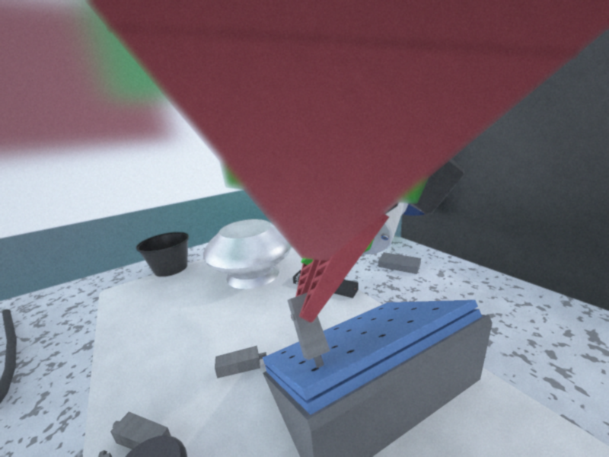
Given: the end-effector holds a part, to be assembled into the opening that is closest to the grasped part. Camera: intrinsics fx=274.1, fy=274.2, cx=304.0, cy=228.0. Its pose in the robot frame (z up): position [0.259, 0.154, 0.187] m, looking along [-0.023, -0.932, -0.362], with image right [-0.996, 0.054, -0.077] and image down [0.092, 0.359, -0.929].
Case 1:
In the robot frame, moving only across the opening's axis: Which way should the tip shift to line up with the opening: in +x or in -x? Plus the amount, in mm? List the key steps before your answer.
Move right ≈ -3.1 mm, along [-0.97, -0.15, 0.17]
Move away from the camera ≈ -0.9 mm, along [0.05, -0.85, -0.52]
x: -3.1 × -0.97 + -0.9 × 0.05 = 3.0 mm
So: +x, 3.0 mm
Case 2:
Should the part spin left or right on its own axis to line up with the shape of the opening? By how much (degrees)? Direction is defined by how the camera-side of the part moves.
Hard to tell from this view: probably between 16° left and 40° right. I'd look again from closer, or from another side.
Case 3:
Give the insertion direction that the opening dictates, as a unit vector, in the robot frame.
[-0.22, 0.50, -0.84]
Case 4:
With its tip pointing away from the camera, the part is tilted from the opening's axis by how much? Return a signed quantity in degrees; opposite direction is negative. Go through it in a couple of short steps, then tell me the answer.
If it were straight, the part would be seen about 73° from end-on
It's seen about 78° from end-on
Its back end leans 78 - 73 = 5° away from the camera, so its tip points towards the camera
So: -5
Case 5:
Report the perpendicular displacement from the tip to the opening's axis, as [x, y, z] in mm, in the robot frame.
[3.0, 1.3, 0.0]
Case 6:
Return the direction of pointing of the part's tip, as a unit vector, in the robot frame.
[-0.23, 0.57, -0.79]
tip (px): (320,366)
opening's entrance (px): (315,369)
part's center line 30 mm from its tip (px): (302,308)
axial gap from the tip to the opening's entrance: 0.3 mm
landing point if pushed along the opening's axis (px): (320,366)
